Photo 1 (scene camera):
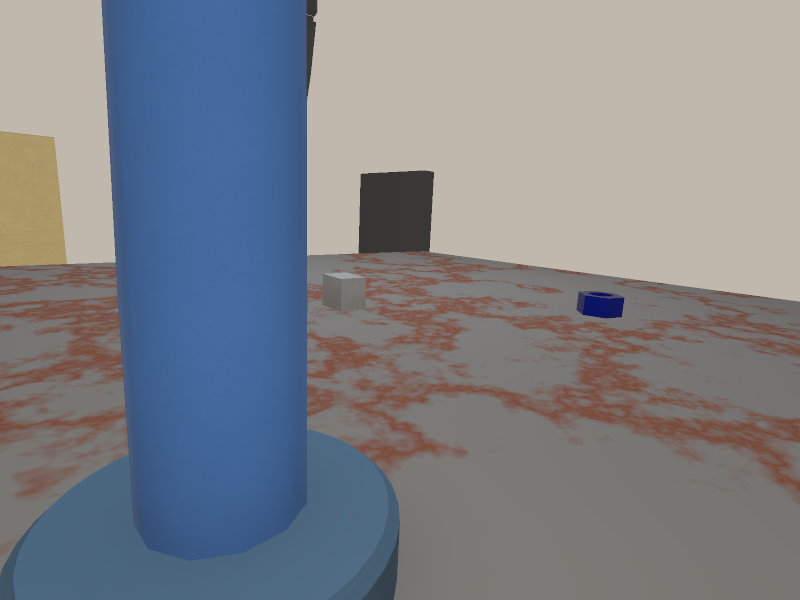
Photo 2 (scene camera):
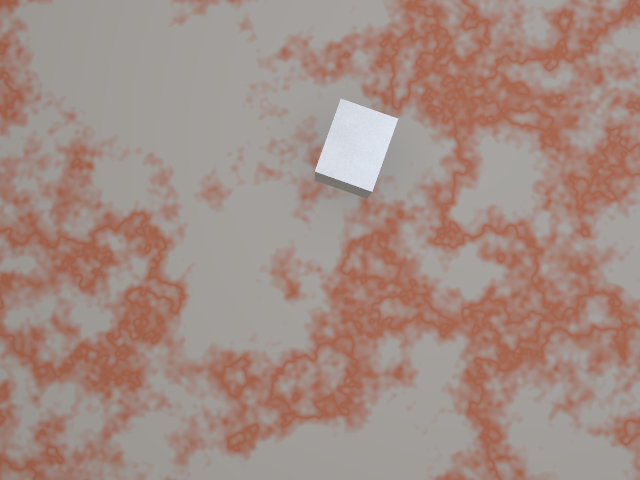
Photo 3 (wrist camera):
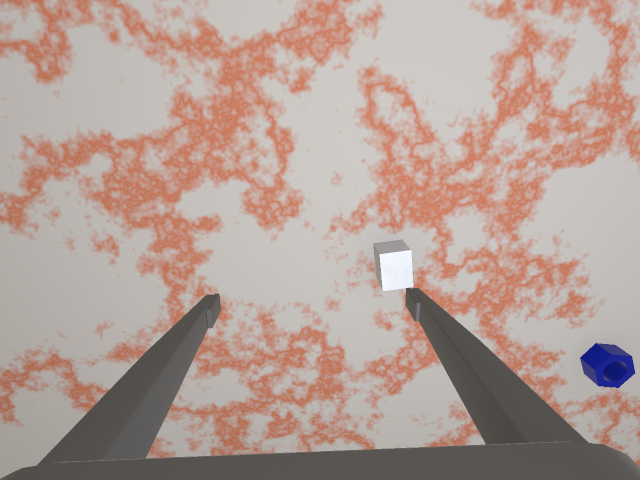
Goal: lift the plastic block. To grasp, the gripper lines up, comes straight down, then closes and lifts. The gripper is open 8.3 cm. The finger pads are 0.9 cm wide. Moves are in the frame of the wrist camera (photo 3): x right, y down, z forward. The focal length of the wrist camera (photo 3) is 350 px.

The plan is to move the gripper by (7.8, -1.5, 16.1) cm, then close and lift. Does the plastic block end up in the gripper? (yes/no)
yes
